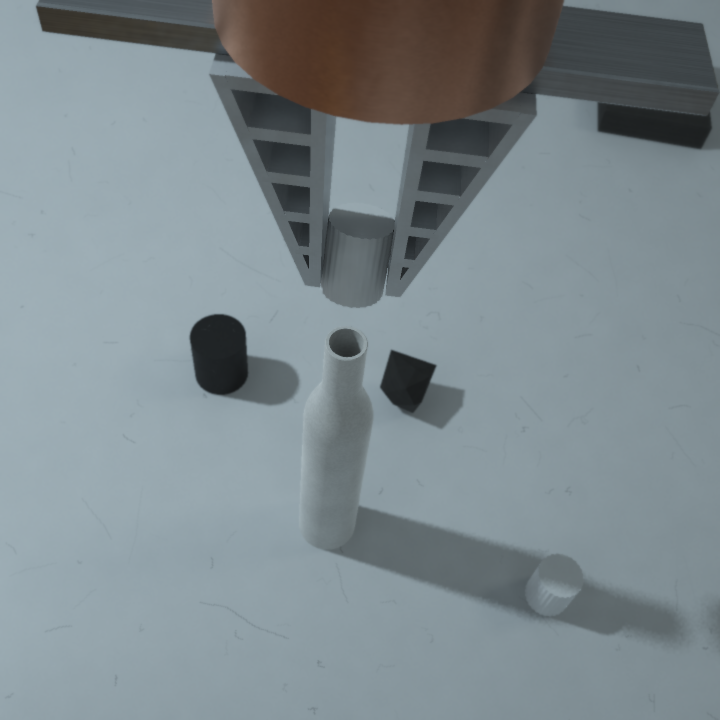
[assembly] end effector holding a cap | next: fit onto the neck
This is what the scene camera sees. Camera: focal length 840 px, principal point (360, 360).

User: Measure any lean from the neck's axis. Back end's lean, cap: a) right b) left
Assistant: a
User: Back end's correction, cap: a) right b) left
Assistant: b
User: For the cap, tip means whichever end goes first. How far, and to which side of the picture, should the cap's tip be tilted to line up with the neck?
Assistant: 2.3° to the right
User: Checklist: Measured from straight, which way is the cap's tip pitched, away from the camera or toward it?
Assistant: The tip is pitched 14.3° toward the camera.
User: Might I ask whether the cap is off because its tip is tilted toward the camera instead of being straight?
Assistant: Yes
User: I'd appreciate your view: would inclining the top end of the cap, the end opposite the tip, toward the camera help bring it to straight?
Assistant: Yes
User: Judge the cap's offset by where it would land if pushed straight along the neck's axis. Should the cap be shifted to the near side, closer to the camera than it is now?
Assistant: Yes
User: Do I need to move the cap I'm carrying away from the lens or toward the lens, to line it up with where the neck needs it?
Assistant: I need to move it toward the lens.
